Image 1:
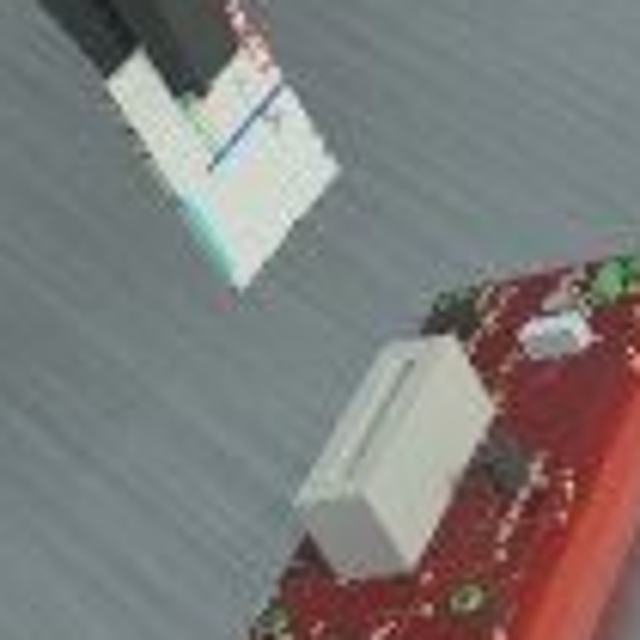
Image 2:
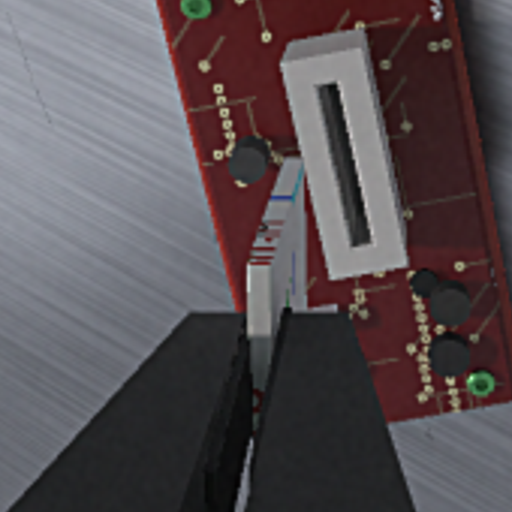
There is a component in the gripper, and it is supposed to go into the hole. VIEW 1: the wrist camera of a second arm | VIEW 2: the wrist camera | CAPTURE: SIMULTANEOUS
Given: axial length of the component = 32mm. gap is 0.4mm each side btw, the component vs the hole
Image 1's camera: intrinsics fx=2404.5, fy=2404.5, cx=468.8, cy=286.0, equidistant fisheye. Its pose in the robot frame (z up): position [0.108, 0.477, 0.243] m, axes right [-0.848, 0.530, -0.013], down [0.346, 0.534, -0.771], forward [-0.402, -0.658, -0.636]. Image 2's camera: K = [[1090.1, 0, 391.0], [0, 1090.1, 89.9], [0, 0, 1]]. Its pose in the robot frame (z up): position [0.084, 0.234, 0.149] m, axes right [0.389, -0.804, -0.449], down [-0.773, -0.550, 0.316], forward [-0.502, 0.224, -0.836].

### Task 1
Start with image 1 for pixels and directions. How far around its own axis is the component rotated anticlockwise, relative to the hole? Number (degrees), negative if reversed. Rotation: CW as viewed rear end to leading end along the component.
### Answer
-11

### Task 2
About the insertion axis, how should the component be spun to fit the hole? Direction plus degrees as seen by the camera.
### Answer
CCW 11°

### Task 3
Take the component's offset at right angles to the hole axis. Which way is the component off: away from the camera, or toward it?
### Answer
toward

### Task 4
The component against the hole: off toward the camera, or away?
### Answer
toward the camera

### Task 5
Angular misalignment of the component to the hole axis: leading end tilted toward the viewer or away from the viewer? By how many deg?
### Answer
away, 2 deg

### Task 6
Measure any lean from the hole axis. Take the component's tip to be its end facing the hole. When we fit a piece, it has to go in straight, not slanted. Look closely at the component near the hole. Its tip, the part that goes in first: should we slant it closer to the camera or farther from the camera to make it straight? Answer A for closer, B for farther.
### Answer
A

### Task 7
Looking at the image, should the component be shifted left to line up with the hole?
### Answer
Yes

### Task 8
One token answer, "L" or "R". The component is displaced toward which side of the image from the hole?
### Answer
R
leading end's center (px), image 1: [286, 230]
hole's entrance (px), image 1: [374, 416]
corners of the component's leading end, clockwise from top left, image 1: [328, 171], [340, 170], [242, 291], [230, 292]
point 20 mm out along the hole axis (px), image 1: [303, 300]
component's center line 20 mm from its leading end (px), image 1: [207, 106]
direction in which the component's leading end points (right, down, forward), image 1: [0.46, 0.75, 0.47]
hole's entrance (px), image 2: [345, 167]
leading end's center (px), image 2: [296, 257]
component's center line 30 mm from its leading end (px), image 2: [265, 382]
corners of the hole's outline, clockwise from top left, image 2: [316, 86], [337, 82], [372, 244], [353, 248]
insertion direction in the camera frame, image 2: [0.00, -0.26, 0.97]
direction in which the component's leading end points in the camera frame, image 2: [0.01, -0.22, 0.98]
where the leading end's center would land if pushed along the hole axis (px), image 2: [315, 168]
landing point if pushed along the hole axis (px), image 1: [398, 415]
